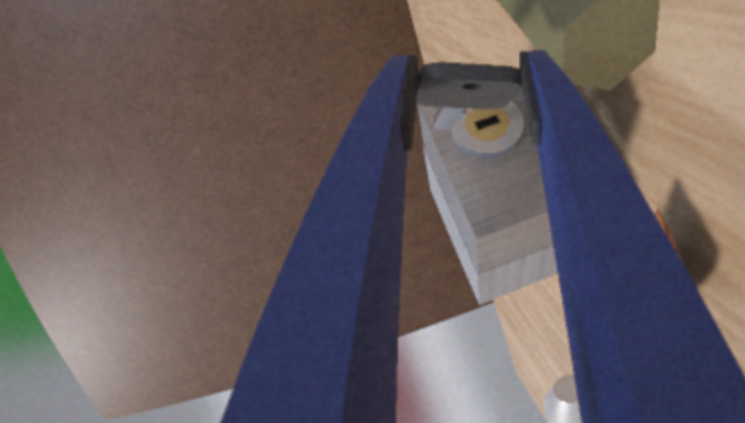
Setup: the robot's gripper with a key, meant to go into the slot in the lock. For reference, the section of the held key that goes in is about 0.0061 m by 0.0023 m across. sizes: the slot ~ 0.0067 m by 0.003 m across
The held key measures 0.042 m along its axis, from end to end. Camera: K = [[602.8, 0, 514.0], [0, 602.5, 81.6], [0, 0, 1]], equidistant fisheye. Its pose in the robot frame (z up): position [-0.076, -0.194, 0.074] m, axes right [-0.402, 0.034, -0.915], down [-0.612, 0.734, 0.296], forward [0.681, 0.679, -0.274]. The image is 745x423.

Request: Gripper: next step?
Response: Swing the key's back end 11° left and 21° away from the camera, pivoting on its tip. Roll it 19° counterclockwise, as seen from its back end. Shift the key 11.1 mm right and 6.6 mm away from the camera. Then guide it straight in.

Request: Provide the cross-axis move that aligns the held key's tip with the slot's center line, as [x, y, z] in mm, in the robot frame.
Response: [2.7, -0.5, -12.7]

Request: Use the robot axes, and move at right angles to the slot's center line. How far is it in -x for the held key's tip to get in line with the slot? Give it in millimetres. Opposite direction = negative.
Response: -2.7

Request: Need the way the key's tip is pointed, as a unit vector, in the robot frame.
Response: [0.54, 0.84, 0.06]

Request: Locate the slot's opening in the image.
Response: (487, 122)

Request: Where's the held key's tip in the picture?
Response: (444, 125)

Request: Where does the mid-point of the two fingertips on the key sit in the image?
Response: (468, 63)

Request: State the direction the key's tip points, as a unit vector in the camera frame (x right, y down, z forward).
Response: [-0.25, 0.30, 0.92]

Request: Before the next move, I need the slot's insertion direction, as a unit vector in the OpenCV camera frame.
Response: [-0.03, 0.62, 0.78]

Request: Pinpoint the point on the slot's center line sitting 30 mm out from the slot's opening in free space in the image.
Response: (487, 47)

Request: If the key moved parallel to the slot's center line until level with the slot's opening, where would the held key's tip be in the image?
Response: (446, 145)
